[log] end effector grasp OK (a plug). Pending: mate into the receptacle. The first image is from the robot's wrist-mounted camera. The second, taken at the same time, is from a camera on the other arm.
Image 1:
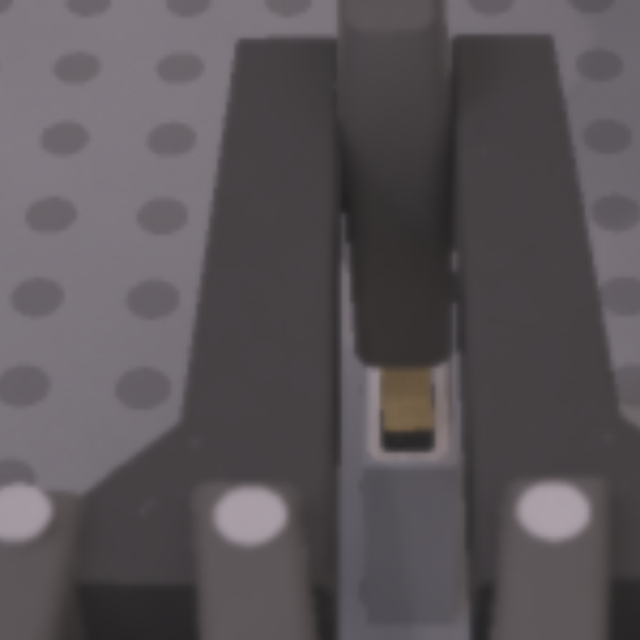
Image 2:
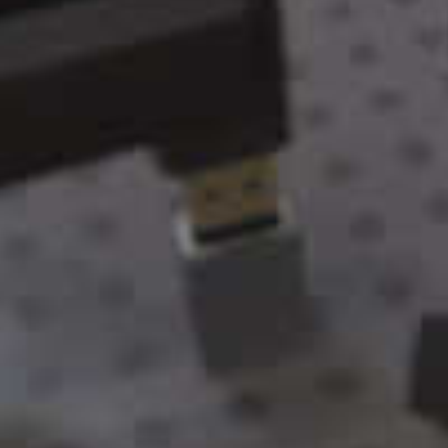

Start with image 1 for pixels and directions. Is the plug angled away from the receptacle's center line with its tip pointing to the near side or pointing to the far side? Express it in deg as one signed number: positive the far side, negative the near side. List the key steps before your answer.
If it were straight, the plug would be seen about 40° from end-on
It's seen about 39° from end-on
Its tail end leans 40 - 39 = 1° to the near side, so its tip points to the far side
=> 1
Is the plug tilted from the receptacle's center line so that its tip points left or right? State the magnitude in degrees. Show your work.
Tip at (407, 382)
30 mm back along its center line: (397, 160)
If it were straight, that would be at (404, 154)
The difference has a component of 7.2 px left
At about 11.79 px/mm, that's 7.2 / 11.79 = 0.6 mm
Its tail end leans asin(0.6 / 30) = 1° that way, so its tip points right
=> 1 deg right
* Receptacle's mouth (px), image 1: (407, 400)
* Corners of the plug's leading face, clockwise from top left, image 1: (383, 334), (429, 333), (432, 430), (384, 432)
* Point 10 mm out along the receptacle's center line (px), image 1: (406, 332)
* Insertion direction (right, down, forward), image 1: [0.00, 0.83, 0.55]
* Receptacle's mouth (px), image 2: (234, 223)
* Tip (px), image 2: (232, 209)
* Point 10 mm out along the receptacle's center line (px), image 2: (228, 172)
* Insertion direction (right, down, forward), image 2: [0.03, 0.66, 0.75]
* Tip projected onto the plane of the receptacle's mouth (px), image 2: (233, 224)
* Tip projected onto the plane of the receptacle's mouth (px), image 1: (407, 402)
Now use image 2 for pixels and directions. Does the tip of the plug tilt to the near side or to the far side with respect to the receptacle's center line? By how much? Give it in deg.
1 deg to the near side
